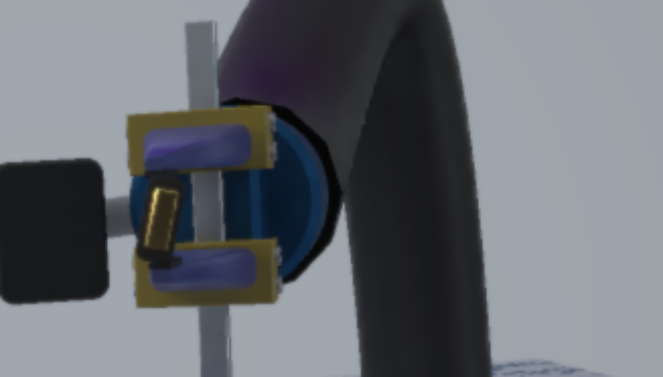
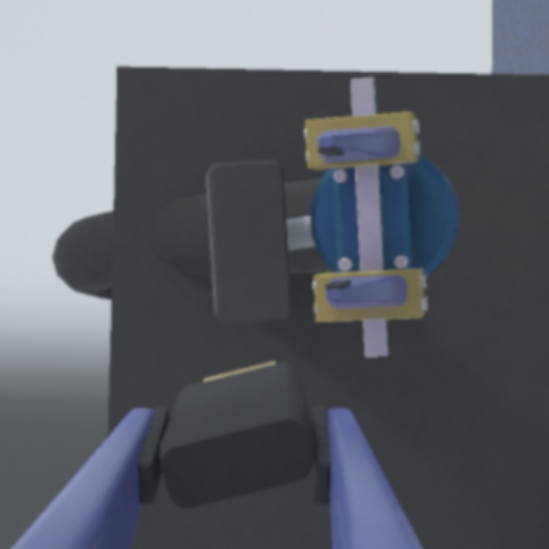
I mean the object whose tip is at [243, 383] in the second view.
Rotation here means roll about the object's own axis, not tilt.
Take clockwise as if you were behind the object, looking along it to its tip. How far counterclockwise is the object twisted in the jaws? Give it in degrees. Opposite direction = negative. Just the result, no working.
14
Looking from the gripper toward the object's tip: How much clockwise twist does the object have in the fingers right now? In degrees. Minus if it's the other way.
-14
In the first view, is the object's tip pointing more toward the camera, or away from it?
toward
